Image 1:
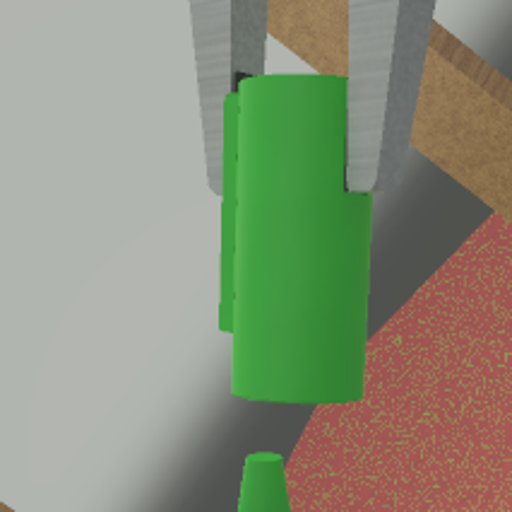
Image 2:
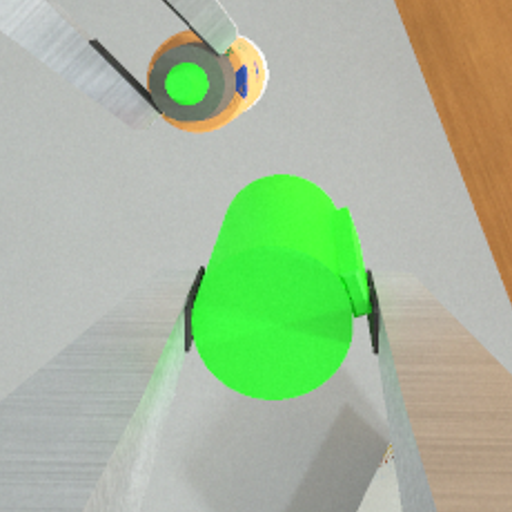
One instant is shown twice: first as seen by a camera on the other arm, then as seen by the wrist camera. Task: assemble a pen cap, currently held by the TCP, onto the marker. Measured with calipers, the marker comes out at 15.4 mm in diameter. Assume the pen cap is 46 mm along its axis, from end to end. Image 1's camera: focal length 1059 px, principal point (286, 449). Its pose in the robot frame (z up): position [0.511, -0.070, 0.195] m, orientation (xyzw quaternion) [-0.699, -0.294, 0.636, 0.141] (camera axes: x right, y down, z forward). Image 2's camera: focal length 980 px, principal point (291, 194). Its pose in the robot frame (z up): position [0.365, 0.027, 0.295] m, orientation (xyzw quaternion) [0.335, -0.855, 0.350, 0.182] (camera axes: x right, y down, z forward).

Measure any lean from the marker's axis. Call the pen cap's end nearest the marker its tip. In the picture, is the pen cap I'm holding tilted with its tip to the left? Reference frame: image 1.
Yes
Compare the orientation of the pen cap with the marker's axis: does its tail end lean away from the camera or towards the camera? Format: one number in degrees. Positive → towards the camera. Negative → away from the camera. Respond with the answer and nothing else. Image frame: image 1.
-4
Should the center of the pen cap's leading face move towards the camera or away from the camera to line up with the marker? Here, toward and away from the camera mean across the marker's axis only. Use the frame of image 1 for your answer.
towards
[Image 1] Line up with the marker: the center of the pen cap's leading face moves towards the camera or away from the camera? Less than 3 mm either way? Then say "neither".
towards
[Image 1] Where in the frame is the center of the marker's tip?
(264, 457)
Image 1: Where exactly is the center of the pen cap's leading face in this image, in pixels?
(297, 395)
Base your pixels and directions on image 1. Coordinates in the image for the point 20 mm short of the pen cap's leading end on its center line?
(302, 265)
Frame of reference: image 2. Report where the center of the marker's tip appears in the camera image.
(179, 86)
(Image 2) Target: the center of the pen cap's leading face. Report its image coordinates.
(282, 232)
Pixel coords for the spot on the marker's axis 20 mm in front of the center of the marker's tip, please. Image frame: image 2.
(159, 90)
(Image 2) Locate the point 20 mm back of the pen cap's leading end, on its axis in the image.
(278, 265)
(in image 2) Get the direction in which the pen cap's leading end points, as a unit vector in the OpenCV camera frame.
[0.02, -0.21, 0.98]
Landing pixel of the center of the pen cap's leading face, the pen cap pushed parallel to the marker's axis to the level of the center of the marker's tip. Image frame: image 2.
(282, 230)
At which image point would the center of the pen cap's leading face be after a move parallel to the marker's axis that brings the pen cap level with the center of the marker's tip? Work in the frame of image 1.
(297, 410)
